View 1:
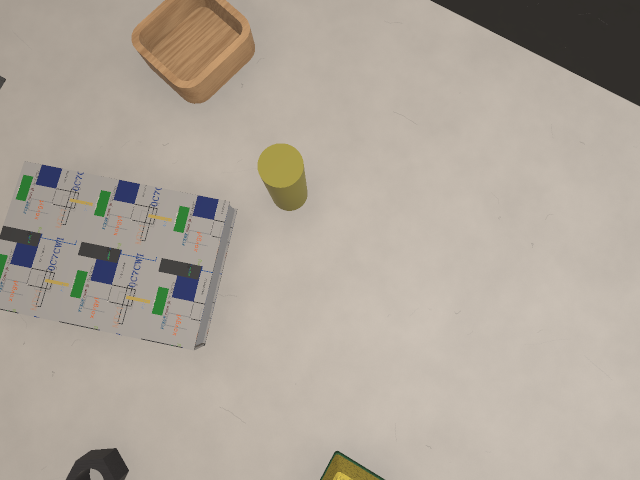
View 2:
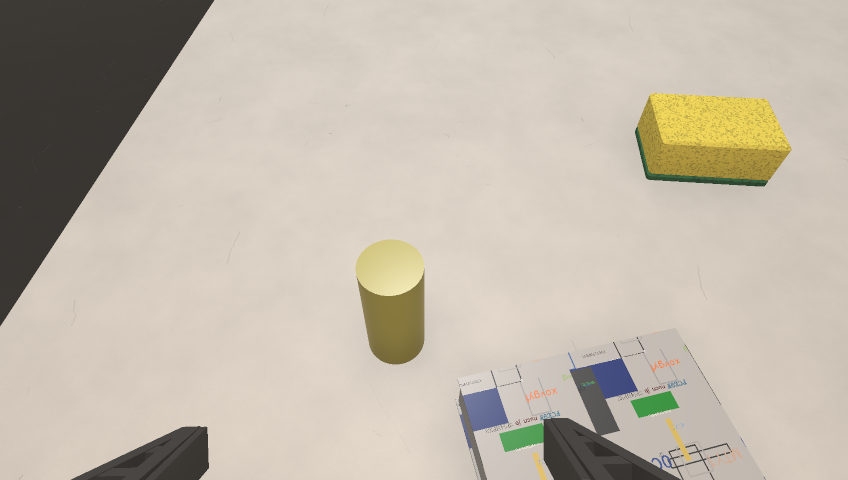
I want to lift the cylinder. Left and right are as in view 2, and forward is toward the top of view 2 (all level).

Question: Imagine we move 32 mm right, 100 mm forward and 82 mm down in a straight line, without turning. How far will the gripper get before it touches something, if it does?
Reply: All the way
